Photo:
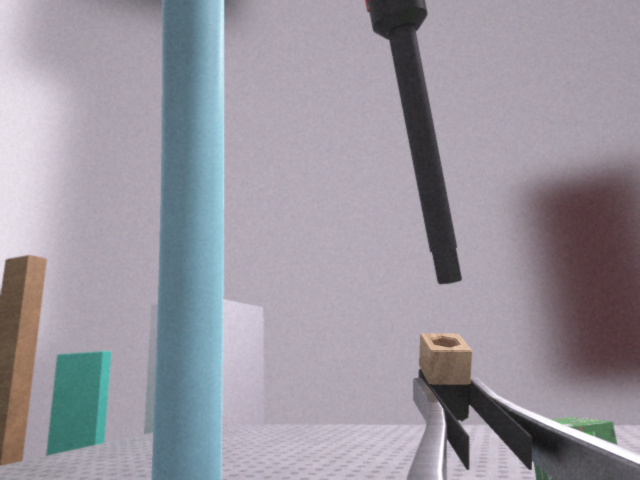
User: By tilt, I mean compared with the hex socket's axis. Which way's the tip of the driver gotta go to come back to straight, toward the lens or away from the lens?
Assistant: Away

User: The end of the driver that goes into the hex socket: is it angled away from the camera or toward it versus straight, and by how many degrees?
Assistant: Toward the camera, 5°

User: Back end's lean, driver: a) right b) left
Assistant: b

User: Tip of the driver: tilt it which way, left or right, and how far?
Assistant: 13° to the left

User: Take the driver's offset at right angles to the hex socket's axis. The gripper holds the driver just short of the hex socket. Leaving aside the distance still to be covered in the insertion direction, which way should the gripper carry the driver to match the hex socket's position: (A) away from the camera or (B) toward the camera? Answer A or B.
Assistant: A
